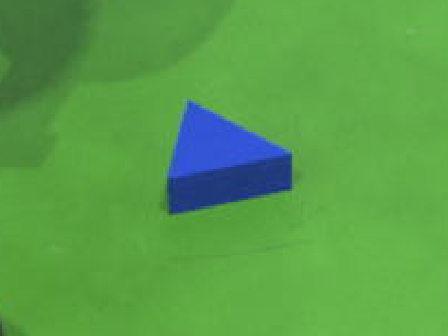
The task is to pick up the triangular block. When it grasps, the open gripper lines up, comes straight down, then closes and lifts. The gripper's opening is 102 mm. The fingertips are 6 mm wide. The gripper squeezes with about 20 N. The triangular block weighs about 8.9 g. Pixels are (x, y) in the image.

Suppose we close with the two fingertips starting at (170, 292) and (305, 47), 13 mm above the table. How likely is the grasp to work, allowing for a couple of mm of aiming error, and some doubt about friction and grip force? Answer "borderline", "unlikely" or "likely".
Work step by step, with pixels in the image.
Way in: clear.
The fingers overlap it by 5 mm from their tips.
Width at the pads: 16 mm
Once gripped, the pads press on it about 25° from head-on.
Weight: about 8.9 g
Center of mass: (216, 162), 9 mm horizontally from the middle of where it's gripped
The pads can hold that.
Answer: likely
